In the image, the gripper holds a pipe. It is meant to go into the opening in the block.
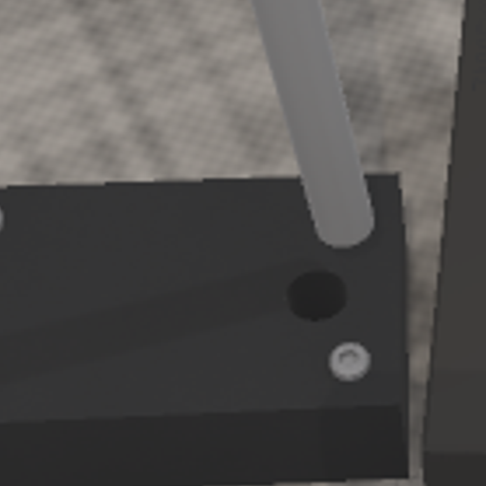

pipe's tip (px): (345, 224)
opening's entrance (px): (317, 295)
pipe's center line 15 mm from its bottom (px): (321, 134)
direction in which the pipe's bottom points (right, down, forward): [0.04, 0.60, 0.80]
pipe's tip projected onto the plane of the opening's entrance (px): (351, 267)
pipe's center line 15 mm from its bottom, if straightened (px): (332, 134)
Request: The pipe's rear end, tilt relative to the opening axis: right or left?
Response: left
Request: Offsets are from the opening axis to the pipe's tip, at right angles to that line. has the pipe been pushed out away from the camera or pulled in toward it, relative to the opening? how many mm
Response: pushed out away from the camera, 3 mm
